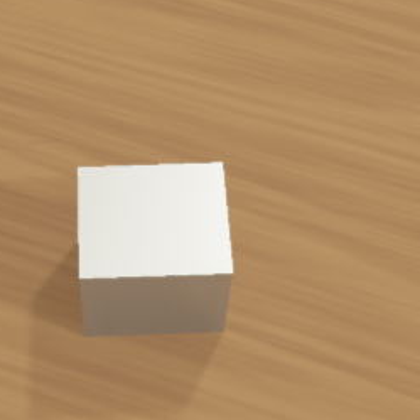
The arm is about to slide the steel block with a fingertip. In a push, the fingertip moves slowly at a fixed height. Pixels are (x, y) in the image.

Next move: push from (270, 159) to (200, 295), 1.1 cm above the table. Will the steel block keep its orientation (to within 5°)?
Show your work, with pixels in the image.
In the image, it goes mostly down.
The center of mass is at (152, 251).
The push's line passes right of the center of mass.
Pushing down, right of the center of mass, turns it clockwise.
Answer: No.
